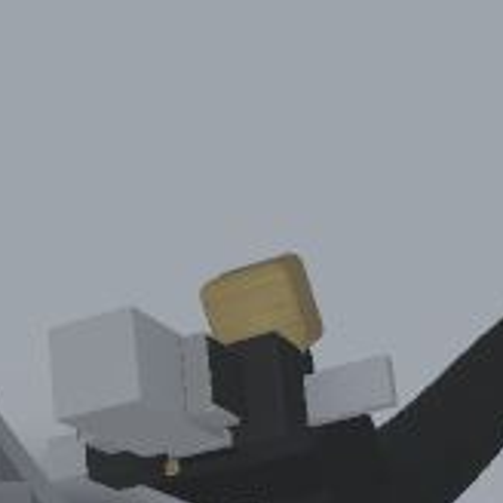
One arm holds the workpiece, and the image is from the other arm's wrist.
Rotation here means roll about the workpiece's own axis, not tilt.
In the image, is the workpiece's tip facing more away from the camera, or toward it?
Toward

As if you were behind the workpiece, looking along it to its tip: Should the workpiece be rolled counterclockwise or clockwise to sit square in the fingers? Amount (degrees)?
0°
